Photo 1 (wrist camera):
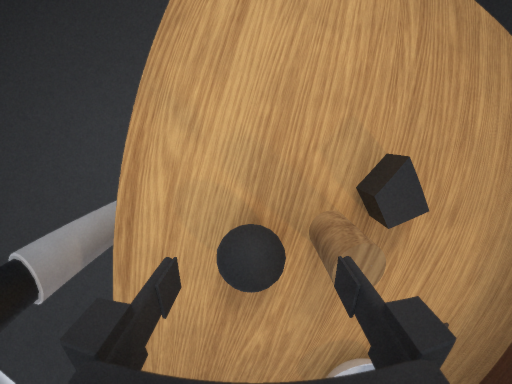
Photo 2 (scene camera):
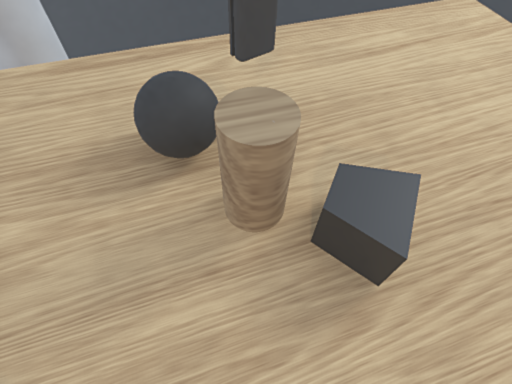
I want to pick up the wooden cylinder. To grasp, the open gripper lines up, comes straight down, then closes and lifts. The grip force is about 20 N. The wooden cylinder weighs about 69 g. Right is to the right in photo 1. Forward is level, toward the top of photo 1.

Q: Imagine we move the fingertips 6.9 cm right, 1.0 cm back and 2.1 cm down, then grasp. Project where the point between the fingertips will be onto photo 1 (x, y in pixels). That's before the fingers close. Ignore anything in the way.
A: (354, 267)

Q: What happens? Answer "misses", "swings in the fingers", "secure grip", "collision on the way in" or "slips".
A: secure grip

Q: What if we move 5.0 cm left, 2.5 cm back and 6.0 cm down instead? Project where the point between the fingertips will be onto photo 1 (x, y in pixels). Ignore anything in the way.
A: (199, 262)

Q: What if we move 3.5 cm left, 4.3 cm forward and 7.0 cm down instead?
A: (214, 182)

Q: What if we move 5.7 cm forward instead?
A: (257, 176)

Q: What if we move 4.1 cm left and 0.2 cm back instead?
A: (188, 275)
